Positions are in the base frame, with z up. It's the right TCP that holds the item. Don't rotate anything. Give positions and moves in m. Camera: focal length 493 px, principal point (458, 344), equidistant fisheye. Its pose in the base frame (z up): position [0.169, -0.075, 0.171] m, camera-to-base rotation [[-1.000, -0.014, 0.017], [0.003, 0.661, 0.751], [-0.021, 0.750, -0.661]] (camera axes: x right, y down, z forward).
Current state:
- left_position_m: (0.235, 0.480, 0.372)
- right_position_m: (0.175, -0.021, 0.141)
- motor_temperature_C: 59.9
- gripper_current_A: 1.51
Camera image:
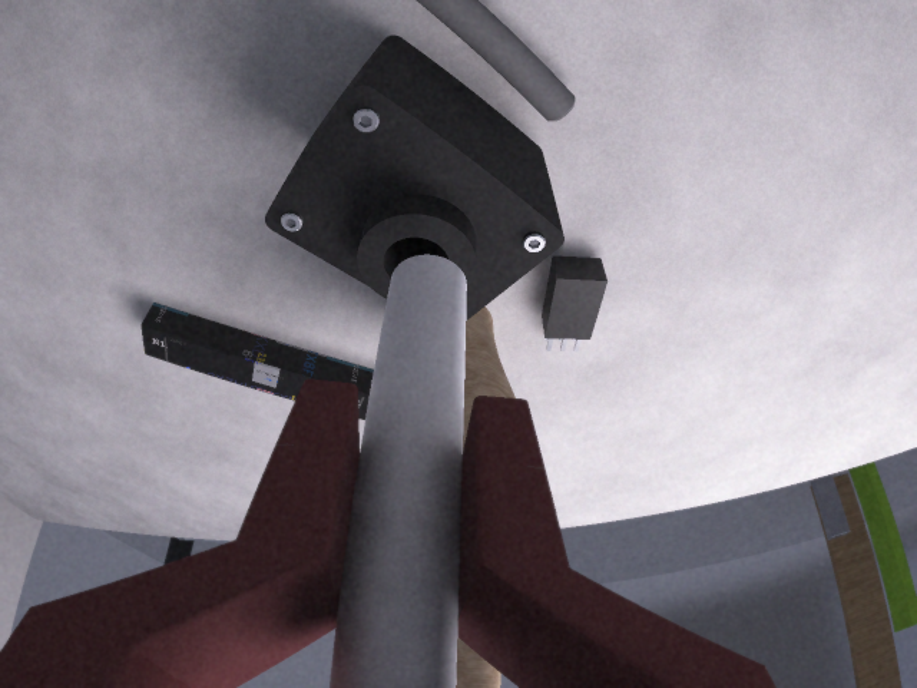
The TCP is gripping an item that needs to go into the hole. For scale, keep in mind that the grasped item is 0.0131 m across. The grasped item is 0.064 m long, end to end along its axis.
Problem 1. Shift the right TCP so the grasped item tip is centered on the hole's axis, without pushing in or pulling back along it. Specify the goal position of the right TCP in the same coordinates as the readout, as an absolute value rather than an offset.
(0.179, -0.015, 0.141)
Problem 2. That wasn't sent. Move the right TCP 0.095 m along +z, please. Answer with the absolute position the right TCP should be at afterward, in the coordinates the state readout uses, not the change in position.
(0.175, -0.021, 0.236)
